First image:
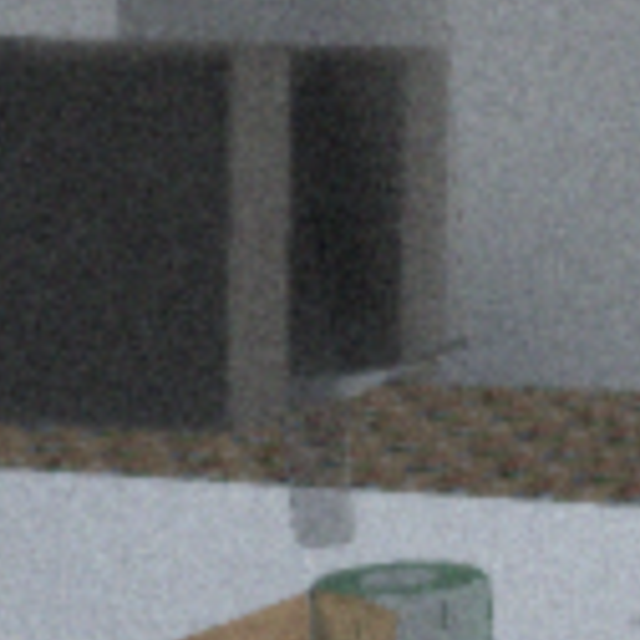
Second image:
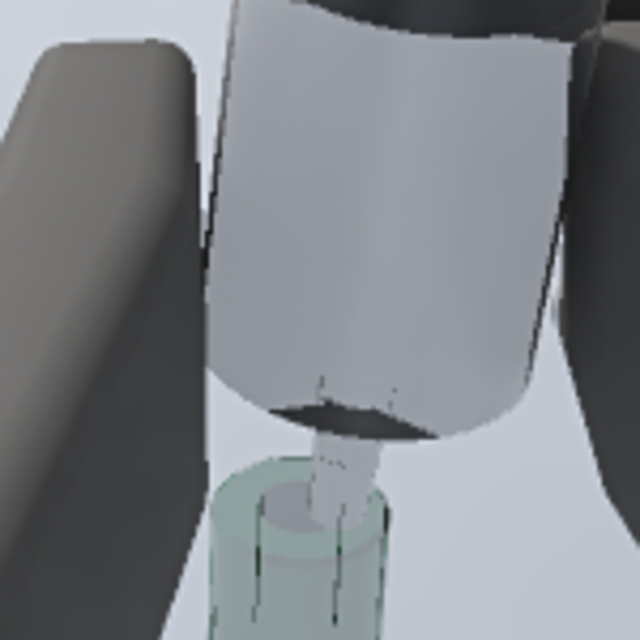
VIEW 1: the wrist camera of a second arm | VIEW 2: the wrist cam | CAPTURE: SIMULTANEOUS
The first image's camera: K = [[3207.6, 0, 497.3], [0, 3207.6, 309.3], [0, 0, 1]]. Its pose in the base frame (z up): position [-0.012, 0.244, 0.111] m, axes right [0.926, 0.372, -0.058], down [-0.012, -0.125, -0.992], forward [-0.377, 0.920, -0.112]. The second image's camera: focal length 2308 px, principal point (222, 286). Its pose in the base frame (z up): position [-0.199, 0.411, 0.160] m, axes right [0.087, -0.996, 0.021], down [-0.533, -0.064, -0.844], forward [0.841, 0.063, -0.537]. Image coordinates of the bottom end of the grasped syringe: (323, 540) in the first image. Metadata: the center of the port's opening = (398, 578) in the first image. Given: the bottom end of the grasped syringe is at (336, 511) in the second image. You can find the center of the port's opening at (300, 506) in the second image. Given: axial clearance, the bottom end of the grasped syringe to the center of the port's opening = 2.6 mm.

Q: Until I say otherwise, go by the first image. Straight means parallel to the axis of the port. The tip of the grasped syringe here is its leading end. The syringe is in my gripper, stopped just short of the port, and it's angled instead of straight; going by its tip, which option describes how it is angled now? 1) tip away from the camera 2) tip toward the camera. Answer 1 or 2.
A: 1

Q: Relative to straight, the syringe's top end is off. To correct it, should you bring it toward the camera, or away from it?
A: away

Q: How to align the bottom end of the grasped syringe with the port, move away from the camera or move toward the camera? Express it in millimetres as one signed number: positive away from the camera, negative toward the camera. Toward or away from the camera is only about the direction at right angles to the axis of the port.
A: 0.5

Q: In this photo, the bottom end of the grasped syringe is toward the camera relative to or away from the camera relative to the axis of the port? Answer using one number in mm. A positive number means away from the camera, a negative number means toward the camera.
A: -0.5
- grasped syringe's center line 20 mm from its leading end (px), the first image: (298, 204)
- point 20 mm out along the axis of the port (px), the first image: (377, 240)
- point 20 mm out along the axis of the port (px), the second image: (314, 220)
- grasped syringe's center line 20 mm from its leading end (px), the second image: (383, 213)
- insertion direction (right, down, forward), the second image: [-0.02, 0.84, 0.54]
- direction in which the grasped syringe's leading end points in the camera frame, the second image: [-0.10, 0.85, 0.52]
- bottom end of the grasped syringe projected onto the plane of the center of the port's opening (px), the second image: (334, 547)
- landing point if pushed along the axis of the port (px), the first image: (326, 584)

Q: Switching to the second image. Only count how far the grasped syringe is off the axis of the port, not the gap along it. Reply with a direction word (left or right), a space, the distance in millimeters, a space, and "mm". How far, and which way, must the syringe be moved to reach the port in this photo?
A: left 2.1 mm
